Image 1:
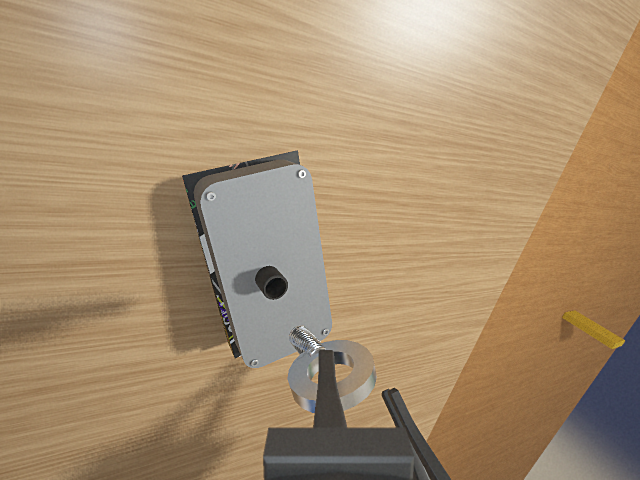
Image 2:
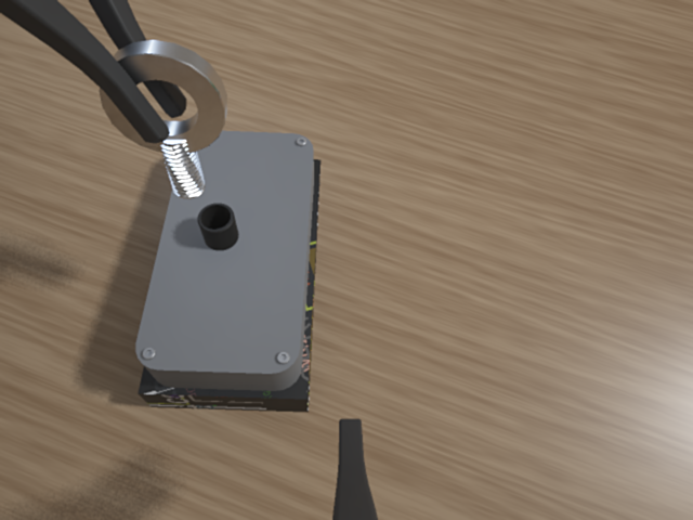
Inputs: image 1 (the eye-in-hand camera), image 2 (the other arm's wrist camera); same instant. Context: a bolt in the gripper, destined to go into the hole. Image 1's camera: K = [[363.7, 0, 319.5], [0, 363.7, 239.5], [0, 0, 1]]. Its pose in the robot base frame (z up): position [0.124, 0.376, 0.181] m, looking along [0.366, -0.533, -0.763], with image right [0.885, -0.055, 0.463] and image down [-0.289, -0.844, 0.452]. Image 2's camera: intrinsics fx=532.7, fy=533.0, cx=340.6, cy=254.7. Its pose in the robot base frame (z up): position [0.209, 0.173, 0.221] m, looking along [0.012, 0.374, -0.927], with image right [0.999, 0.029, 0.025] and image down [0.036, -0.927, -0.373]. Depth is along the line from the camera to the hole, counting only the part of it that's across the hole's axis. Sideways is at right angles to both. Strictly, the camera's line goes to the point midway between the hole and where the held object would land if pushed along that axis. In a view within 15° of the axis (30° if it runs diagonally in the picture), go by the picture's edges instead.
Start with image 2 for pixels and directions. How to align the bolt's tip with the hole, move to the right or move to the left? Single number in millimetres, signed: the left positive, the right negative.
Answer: -5.3
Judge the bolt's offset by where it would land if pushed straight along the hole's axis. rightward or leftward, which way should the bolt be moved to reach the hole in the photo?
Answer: rightward
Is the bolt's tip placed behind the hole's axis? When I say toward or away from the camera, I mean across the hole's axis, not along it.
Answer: no
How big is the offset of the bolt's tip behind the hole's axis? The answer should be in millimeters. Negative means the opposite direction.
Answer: -8.2
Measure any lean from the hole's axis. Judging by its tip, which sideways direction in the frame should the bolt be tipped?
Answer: Right
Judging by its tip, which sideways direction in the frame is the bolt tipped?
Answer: Left
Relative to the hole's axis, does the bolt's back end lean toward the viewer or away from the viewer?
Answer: away
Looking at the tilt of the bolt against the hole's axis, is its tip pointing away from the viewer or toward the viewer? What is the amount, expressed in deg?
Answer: 6 degrees toward
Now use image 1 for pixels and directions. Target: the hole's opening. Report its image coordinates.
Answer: (275, 287)
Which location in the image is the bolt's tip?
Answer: (298, 335)
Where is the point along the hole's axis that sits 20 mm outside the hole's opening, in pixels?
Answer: (291, 306)
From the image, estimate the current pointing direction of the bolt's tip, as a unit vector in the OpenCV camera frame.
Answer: [-0.43, -0.20, 0.88]
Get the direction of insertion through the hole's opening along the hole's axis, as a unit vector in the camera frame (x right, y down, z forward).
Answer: [-0.45, -0.31, 0.84]
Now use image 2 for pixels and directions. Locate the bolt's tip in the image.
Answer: (189, 188)
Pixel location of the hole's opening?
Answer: (215, 217)
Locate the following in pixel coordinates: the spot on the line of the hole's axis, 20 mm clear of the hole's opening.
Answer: (205, 183)
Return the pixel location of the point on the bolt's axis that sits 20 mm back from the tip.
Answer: (176, 138)
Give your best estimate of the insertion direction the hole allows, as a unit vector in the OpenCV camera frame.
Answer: [-0.03, 0.51, 0.86]
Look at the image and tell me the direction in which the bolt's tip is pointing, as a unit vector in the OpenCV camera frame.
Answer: [-0.03, 0.61, 0.79]
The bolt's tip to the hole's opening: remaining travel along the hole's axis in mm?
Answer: 29.2 mm
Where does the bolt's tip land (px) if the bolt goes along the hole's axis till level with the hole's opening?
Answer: (207, 238)
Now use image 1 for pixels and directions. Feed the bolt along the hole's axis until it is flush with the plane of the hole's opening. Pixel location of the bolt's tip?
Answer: (276, 304)
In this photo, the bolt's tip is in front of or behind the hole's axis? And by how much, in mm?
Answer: 8.3 mm behind
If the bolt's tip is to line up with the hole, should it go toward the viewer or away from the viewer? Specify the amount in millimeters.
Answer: 8.3 mm toward
